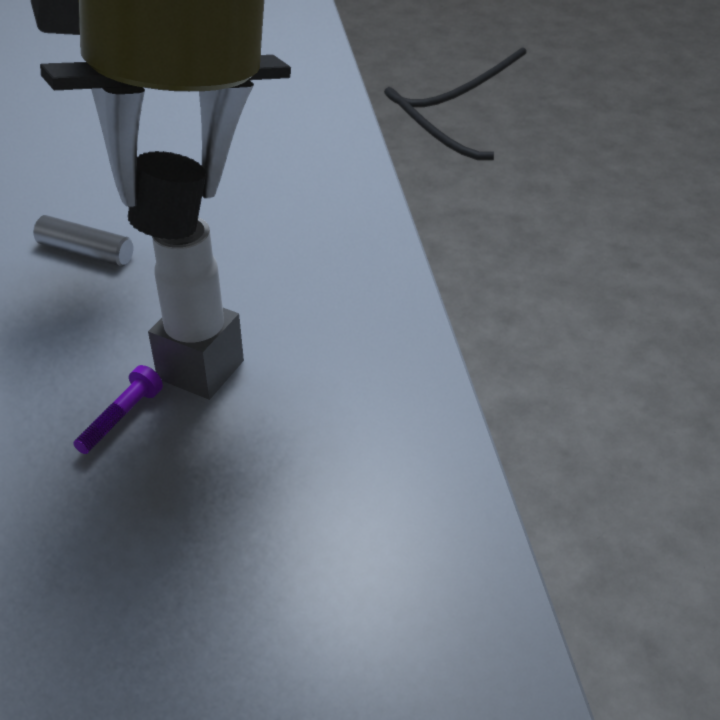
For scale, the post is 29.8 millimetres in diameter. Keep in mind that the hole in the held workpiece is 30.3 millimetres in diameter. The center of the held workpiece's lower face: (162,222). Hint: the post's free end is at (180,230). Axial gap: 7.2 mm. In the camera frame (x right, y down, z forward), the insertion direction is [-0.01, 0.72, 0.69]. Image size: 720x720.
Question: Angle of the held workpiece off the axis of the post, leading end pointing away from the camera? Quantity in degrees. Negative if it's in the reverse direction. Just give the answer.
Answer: -7
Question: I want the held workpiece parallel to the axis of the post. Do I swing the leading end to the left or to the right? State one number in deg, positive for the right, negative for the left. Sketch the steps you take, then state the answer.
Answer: Leading end at (162,222)
30 mm back along its center line: (170,168)
If it were straight, that would be at (154,171)
The difference has a component of 16.9 px to the right
At about 2.08 px/mm, that's 16.9 / 2.08 = 8.1 mm
Its upper end leans asin(8.1 / 30) = 16° that way, so its leading end points to the left
=> 16
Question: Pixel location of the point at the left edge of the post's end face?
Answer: (152,234)
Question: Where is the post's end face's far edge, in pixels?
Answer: (178,214)
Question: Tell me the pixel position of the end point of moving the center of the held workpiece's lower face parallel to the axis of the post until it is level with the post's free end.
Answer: (164,233)
